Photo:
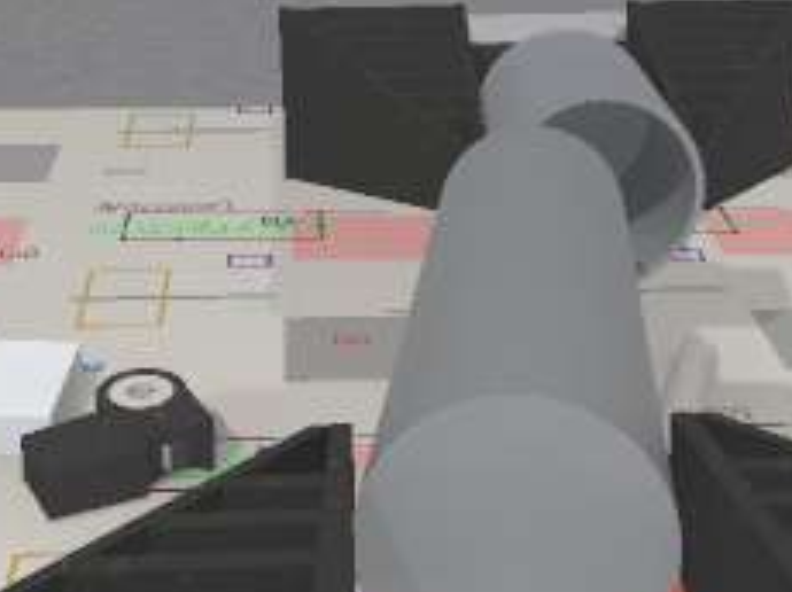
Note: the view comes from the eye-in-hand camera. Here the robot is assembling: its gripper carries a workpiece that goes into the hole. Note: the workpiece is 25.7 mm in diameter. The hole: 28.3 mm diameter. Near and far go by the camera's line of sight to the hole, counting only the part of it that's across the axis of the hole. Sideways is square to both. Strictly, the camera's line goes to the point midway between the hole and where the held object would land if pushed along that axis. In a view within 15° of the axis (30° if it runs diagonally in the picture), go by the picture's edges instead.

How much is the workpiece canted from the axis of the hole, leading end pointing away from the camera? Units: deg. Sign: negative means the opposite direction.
+6

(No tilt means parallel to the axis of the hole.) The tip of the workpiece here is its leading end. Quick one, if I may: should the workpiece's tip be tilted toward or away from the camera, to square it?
Toward

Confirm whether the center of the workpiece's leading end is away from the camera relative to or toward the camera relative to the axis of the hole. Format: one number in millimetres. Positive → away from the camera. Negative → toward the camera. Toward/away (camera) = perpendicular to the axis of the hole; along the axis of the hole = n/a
-4.9

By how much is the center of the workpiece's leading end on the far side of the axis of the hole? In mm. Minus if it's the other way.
-4.9

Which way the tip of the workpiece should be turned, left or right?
It should be turned to the left.

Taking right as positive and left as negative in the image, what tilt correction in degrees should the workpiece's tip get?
-5°

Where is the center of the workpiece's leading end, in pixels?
(531, 215)

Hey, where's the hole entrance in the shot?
(600, 193)

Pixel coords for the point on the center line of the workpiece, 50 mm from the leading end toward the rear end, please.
(524, 347)

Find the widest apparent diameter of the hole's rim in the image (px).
193 px

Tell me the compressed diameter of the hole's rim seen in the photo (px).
179 px

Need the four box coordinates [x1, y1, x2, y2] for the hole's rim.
[505, 101, 695, 282]

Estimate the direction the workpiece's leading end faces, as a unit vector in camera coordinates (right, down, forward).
[0.07, -0.26, 0.96]

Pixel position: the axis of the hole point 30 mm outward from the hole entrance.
(636, 270)

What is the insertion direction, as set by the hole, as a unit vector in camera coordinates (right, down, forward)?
[-0.05, -0.31, 0.95]

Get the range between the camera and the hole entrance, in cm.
21.4 cm

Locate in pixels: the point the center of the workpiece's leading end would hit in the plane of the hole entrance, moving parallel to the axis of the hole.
(523, 190)

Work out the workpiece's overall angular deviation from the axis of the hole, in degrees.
8°

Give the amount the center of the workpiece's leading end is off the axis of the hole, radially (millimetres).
11.4 mm
